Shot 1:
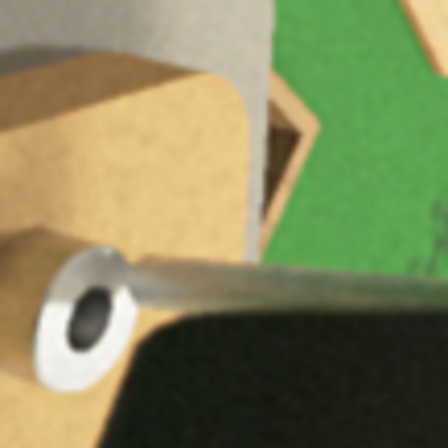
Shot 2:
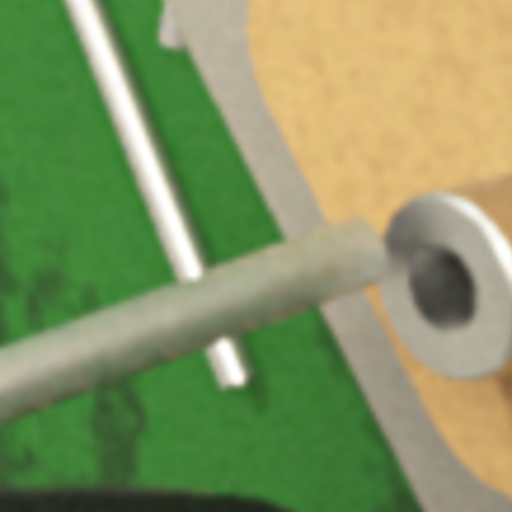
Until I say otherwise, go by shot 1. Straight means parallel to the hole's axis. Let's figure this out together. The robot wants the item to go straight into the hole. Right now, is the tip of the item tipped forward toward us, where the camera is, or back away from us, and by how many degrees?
Back away from us, 8.2 degrees.
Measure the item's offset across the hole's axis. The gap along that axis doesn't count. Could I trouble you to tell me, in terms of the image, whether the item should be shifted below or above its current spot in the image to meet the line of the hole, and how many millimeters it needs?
Below, 5.6 mm
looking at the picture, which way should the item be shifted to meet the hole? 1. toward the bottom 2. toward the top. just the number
1
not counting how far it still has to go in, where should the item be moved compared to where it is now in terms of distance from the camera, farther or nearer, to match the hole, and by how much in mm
nearer, 3.7 mm
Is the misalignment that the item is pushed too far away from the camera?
Yes
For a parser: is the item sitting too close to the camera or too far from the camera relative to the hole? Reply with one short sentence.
It is too far from the camera.
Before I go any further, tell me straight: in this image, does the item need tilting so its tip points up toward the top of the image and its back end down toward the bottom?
Yes
